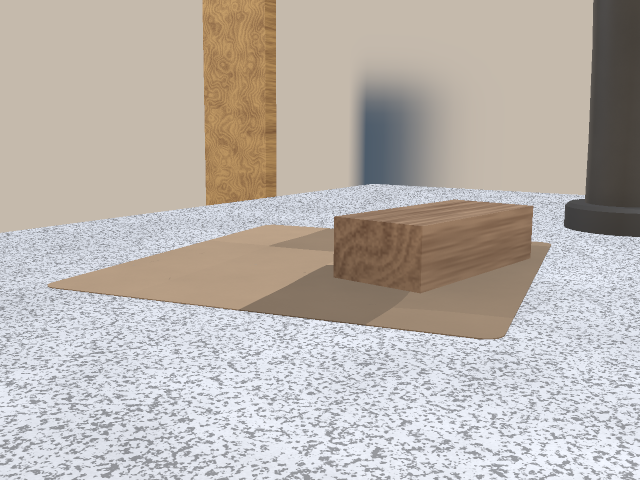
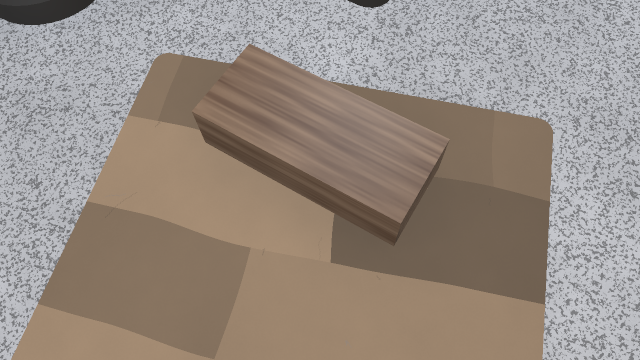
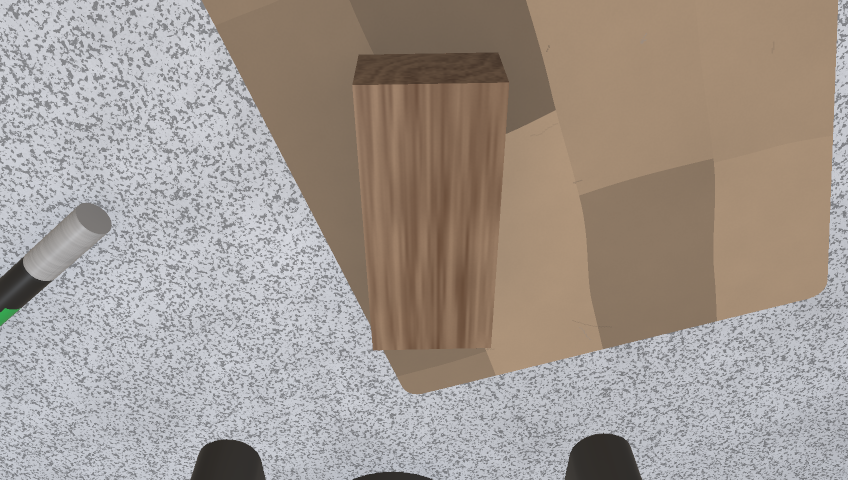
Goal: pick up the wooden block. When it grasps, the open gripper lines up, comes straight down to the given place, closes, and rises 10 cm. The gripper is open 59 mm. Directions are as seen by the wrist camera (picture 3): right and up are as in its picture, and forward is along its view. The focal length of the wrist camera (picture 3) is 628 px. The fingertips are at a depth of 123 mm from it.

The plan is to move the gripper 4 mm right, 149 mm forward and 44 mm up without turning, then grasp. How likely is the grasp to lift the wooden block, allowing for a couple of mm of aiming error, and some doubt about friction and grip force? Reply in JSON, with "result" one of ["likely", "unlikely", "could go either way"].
{"result": "likely"}

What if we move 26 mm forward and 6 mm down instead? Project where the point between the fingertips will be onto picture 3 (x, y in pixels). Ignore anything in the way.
(417, 451)

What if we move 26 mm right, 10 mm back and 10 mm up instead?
(561, 432)
